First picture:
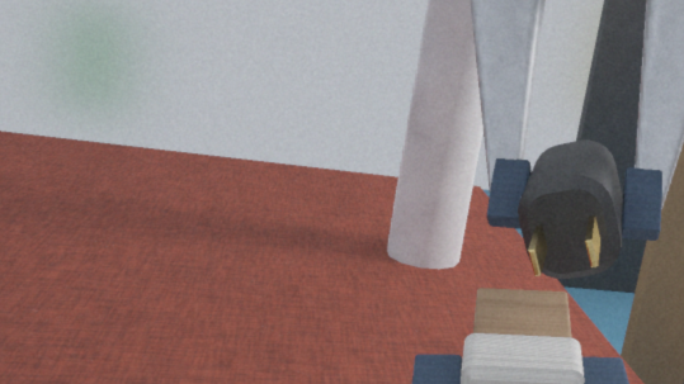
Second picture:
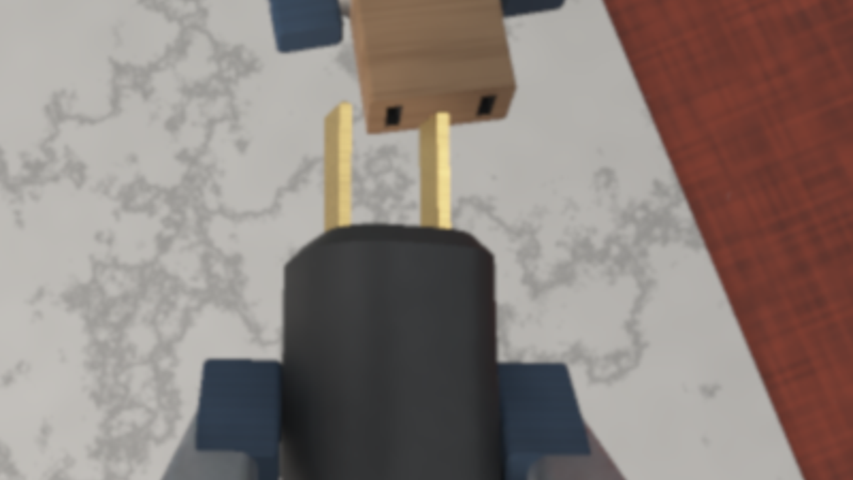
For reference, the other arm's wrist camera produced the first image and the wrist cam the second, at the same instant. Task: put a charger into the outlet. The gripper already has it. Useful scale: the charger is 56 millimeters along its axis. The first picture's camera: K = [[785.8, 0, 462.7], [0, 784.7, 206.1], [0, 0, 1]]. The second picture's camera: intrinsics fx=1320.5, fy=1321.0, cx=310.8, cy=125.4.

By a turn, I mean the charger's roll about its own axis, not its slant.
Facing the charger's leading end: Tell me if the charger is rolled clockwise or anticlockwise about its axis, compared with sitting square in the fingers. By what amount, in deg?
Anticlockwise, 16°

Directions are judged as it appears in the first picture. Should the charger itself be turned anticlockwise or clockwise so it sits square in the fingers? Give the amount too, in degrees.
Clockwise, 16°
